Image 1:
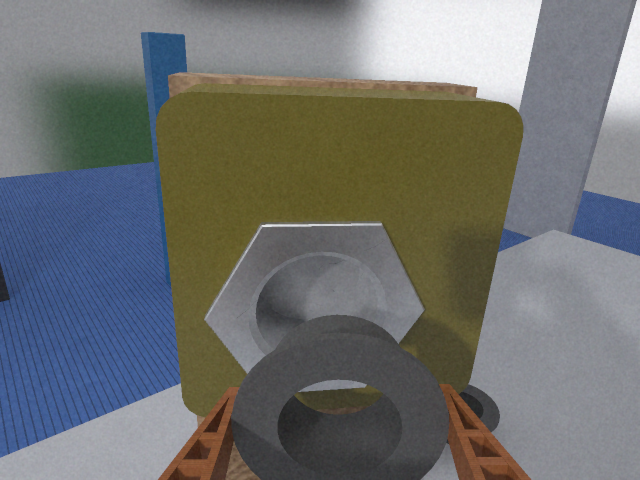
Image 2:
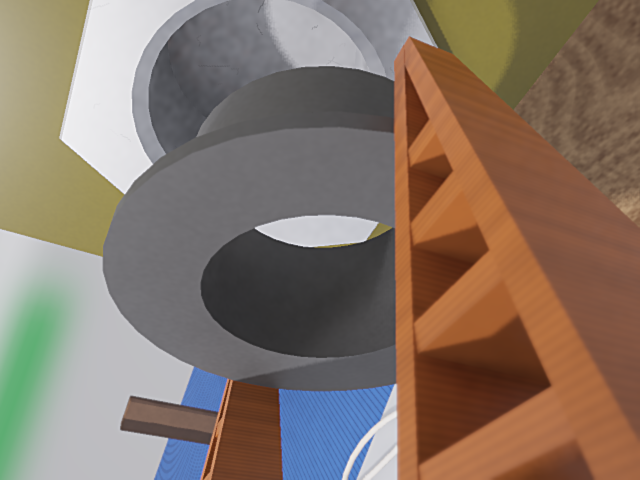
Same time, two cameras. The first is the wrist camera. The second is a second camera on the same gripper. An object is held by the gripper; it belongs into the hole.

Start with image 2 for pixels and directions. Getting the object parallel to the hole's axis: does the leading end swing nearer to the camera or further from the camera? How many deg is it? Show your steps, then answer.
If it were straight, the object would be seen about 35° from end-on
It's seen about 43° from end-on
Its back end leans 43 - 35 = 8° further from the camera, so its leading end points nearer to the camera
Final answer: 8° further
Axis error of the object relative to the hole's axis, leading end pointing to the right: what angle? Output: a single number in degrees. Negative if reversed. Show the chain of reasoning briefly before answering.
Leading end at [323, 182]
10 mm back along its center line: [323, 240]
If it were straight, that would be at [330, 231]
The difference has a component of 7.3 px to the left
At about 8.48 px/mm, that's 7.3 / 8.48 = 0.9 mm
Its back end leans asin(0.9 / 10) = 5° that way, so its leading end points to the right
Final answer: 5
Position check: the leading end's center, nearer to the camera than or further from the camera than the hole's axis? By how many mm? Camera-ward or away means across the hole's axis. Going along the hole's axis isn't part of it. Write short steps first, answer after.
Image 2: leading end at [323, 182], hole at [264, 121]
Image 1: leading end at [338, 373], hole at [318, 315]
Let g be the gap along the axis, d the offset away from image 2's camera, and s the offset to the right in image 2
s ≈ 7.5 mm
In image 2 it looks 7.8 mm out along the axis: 0.48 g + 0.87 d - 0.08 s = 7.8
In image 1 it looks 1.0 mm across the axis (right is positive): -0.97 d + 0.24 s = 1.0
Solving: g = 16.0 mm, d = 0.8 mm
Final answer: 0.8 mm further
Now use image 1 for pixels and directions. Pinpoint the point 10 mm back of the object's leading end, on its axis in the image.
[338, 402]
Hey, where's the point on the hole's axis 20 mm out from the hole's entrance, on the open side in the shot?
[331, 361]
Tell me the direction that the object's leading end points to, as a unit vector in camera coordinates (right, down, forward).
[0.02, -0.38, 0.93]
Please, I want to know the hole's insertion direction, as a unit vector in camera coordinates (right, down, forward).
[-0.14, -0.38, 0.91]
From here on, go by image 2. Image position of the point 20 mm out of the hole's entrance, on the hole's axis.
[265, 200]
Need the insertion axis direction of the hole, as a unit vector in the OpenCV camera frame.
[-0.08, -0.65, 0.75]
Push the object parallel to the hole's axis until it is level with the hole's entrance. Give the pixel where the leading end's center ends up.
[314, 122]
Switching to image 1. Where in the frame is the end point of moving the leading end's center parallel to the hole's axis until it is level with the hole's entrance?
[327, 336]
